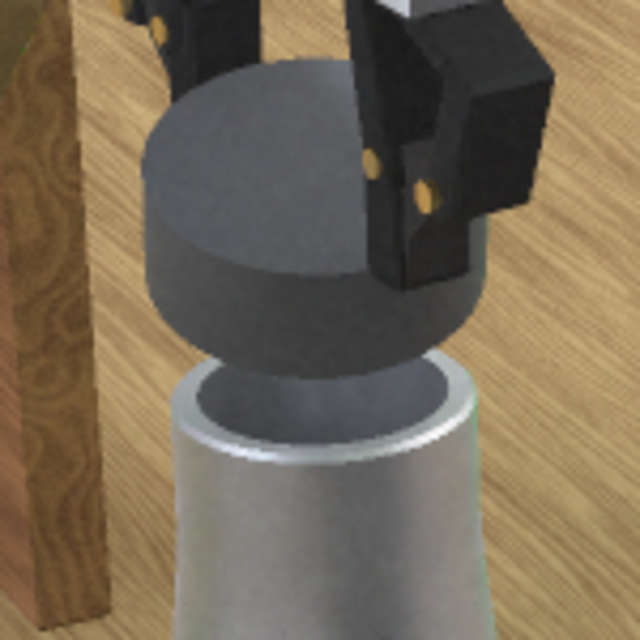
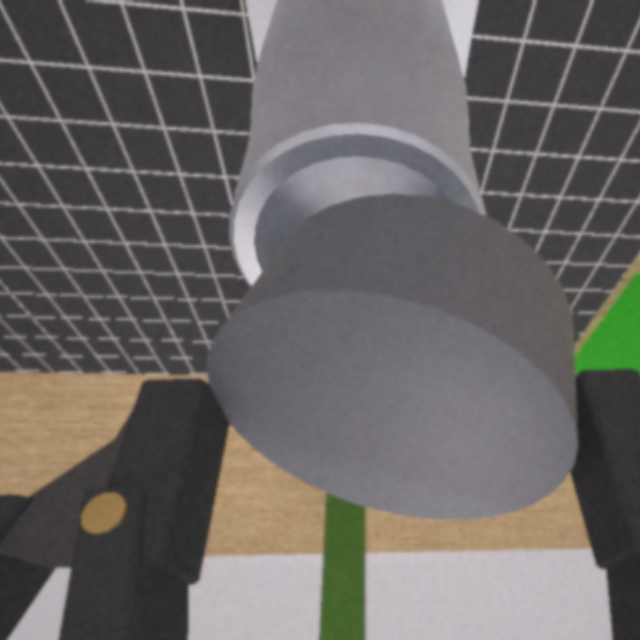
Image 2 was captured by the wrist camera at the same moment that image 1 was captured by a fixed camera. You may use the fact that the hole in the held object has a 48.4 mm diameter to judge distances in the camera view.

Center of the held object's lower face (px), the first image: [315, 268]
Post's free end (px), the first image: [322, 391]
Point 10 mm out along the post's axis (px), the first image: [320, 330]
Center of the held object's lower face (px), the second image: [410, 341]
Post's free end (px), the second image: [361, 259]
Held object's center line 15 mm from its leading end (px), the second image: [389, 409]
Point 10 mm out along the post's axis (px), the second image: [361, 299]
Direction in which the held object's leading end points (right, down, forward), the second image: [0.23, -0.75, 0.61]
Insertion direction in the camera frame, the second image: [-0.04, -0.84, 0.54]
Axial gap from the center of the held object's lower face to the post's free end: 16 mm
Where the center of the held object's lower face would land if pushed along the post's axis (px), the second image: [405, 275]
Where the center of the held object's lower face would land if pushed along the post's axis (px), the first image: [319, 366]
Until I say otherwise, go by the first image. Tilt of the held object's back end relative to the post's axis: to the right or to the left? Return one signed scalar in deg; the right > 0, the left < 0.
2
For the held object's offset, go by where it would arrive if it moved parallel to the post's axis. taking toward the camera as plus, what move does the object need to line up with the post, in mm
+9 mm
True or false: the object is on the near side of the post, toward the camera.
False
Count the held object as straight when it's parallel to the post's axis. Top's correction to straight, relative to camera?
17° away from the camera.
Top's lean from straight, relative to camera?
17° toward the camera.
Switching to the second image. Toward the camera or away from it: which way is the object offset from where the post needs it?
Away
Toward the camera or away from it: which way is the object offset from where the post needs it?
Away
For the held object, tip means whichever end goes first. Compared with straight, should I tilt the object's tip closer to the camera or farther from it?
Closer to the camera.
